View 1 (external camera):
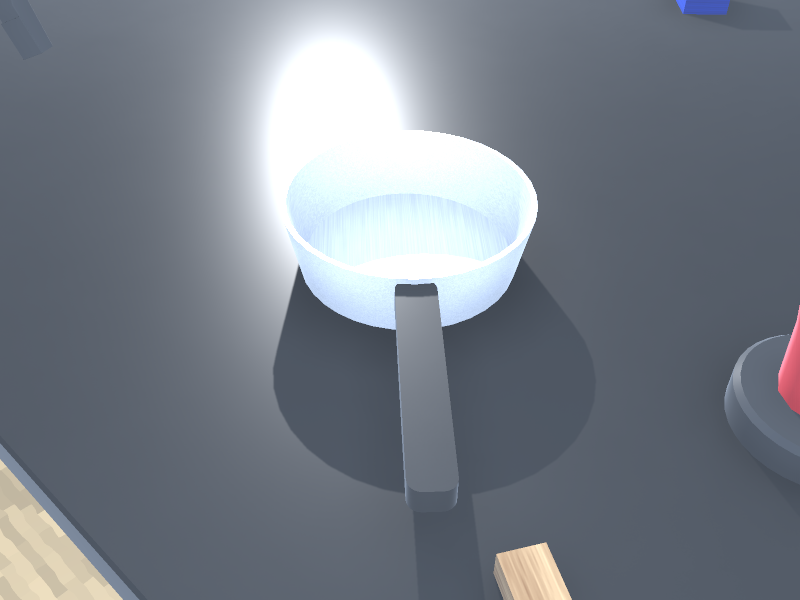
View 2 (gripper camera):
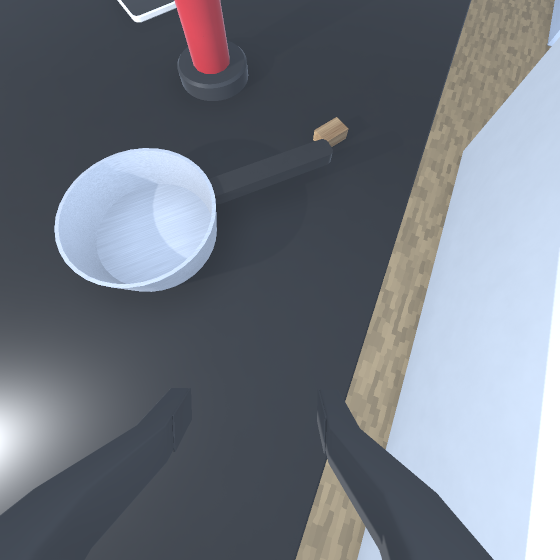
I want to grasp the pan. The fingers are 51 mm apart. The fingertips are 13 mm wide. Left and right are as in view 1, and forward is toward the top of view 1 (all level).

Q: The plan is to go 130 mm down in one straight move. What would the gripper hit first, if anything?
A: Nothing
